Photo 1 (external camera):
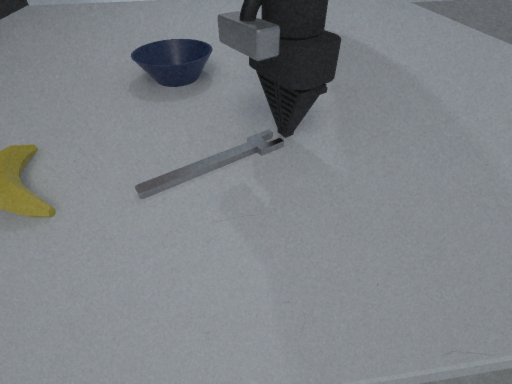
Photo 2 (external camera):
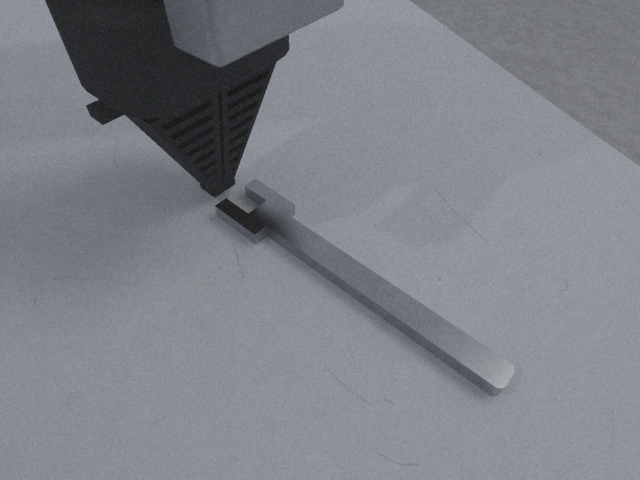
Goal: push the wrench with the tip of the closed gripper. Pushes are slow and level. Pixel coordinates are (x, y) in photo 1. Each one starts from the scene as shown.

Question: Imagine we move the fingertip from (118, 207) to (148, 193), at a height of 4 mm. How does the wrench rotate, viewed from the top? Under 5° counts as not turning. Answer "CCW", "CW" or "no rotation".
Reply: no rotation

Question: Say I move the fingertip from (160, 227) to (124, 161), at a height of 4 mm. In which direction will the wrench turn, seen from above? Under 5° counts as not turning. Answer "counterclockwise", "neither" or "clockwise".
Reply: clockwise

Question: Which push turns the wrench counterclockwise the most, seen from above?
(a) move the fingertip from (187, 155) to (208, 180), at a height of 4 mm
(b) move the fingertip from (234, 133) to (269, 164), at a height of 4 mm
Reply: (a)

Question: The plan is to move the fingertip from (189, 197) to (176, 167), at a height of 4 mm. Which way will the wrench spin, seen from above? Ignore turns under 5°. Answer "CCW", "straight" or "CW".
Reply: CW

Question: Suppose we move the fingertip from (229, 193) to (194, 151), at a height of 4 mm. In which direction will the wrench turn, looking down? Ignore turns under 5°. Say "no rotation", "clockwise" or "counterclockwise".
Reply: clockwise

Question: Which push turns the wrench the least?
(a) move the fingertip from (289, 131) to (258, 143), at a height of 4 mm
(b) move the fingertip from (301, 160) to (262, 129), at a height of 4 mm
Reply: (a)

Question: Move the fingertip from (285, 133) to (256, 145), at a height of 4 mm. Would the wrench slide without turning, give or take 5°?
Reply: Yes.

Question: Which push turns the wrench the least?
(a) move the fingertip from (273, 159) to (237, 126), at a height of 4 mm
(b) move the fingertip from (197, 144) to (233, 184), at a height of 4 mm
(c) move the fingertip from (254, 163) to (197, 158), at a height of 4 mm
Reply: (c)

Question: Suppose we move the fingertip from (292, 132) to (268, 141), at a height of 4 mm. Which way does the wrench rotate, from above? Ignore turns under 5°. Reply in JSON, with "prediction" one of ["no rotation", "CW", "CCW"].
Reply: {"prediction": "no rotation"}

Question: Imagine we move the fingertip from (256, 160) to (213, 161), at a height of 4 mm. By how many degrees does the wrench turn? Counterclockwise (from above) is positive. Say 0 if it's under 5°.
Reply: 0
